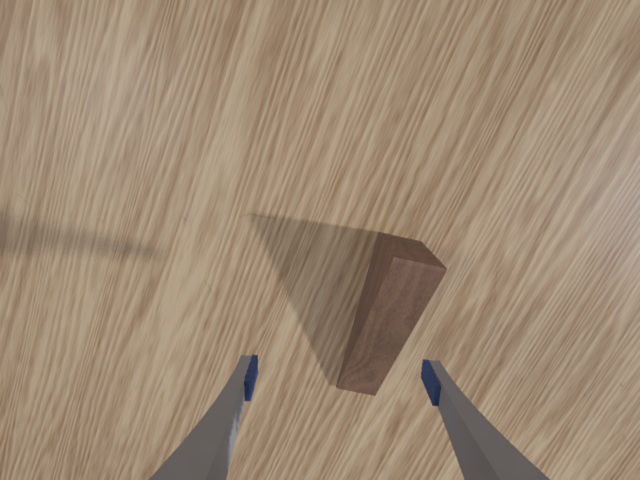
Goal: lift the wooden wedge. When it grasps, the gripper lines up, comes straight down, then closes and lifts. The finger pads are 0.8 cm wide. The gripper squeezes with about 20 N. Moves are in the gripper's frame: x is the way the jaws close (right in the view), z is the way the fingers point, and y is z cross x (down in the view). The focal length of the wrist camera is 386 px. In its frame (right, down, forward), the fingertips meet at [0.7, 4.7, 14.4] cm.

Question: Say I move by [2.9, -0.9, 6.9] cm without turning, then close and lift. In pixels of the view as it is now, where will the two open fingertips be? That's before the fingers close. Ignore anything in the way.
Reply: [332, 277] and [445, 280]

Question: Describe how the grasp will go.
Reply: It's held firmly, and lifts cleanly.

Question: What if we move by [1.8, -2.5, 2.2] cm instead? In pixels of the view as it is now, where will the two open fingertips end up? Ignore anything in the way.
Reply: [309, 280] and [457, 284]
